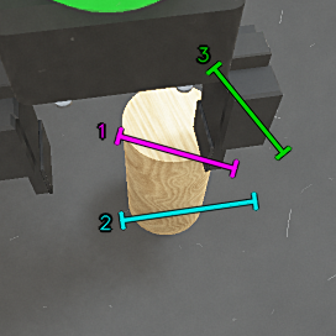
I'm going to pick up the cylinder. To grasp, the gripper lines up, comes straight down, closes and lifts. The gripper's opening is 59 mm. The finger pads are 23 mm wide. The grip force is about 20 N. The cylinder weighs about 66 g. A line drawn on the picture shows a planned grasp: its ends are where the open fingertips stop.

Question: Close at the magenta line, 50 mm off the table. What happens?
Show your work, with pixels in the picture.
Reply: Open fingertips: [119, 136] and [234, 168]
Way in: clear.
The fingers overlap it by 27 mm from their tips.
Width at the pads: 42 mm
Once gripped, the pads press on it head-on.
Weight: about 66 g
Center of mass: [167, 166], 2 mm horizontally from the middle of where it's gripped
The pads can hold that.
Answer: It's held firmly, and lifts cleanly.
